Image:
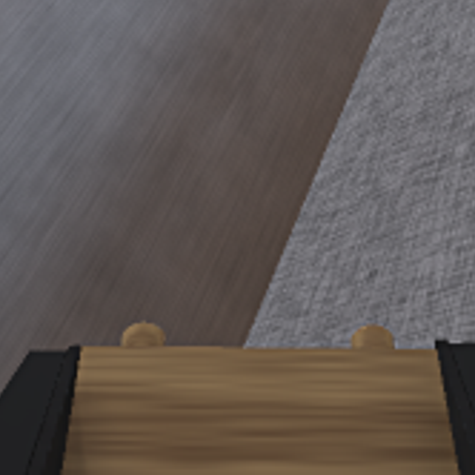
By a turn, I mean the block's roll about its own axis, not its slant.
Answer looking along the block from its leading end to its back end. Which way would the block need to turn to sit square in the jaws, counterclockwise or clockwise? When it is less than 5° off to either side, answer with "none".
none
